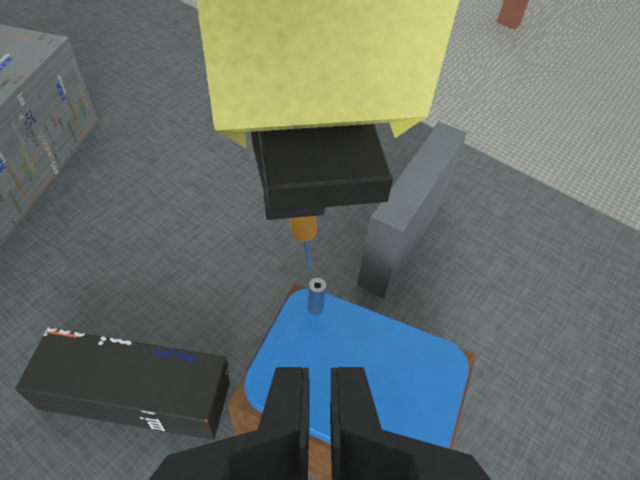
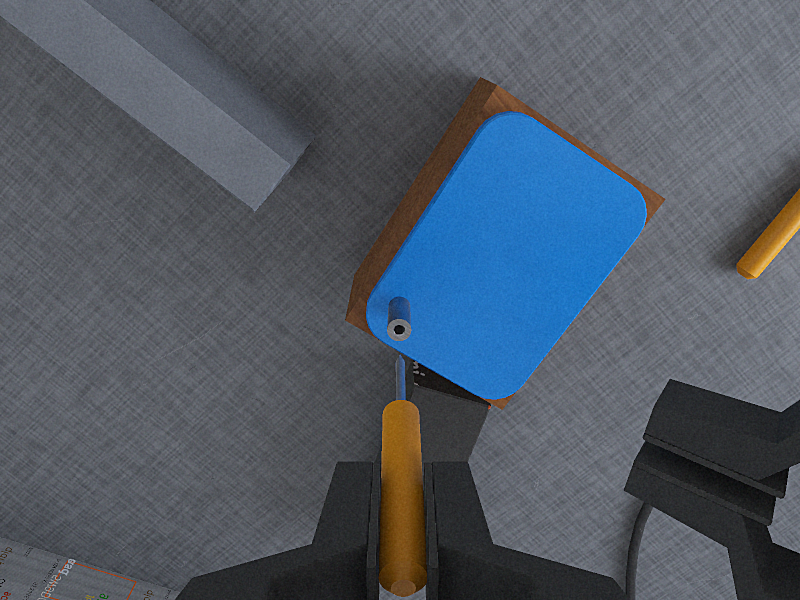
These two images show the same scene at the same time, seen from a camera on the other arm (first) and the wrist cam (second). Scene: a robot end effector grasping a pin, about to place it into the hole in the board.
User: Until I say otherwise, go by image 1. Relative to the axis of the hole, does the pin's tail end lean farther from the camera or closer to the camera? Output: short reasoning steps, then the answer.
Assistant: If it were straight, the pin would be seen about 34° from end-on
It's seen about 33° from end-on
Its tail end leans 34 - 33 = 1° closer to the camera, so its leading end points farther from the camera
Answer: Closer
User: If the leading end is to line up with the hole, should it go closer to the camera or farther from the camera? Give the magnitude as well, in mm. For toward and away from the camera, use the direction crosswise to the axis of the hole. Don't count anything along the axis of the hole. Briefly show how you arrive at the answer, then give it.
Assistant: Image 1: leading end at (310, 272), hole at (317, 284)
Image 2: leading end at (400, 355), hole at (399, 330)
Let g be the gap along the axis, d the offset away from image 1's camera, and s the offset to the right in image 1
s ≈ -2.8 mm
In image 1 it looks 4.1 mm out along the axis: 0.55 g + 0.84 d + 0.01 s = 4.1
In image 2 it looks 0.3 mm across the axis (right is positive): -0.98 d + 0.2 s = 0.3
Solving: g = 8.8 mm, d = -0.9 mm
Answer: 0.9 mm farther
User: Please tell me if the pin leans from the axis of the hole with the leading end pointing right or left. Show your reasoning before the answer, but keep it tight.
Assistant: Leading end at (310, 272)
20 mm back along its center line: (305, 239)
If it were straight, that would be at (313, 237)
The difference has a component of 7.1 px left
At about 3.08 px/mm, that's 7.1 / 3.08 = 2.3 mm
Its tail end leans asin(2.3 / 20) = 7° that way, so its leading end points right
Answer: Right
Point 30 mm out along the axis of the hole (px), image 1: (321, 234)
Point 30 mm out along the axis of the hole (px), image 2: (398, 384)
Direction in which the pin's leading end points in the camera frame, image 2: [-0.01, -0.46, 0.89]
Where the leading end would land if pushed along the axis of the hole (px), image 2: (400, 340)
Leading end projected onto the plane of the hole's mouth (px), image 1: (309, 286)
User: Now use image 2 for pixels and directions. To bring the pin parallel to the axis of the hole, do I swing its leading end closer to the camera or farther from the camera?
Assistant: Farther
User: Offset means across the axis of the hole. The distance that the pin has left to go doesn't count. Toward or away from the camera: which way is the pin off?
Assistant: Away from the camera
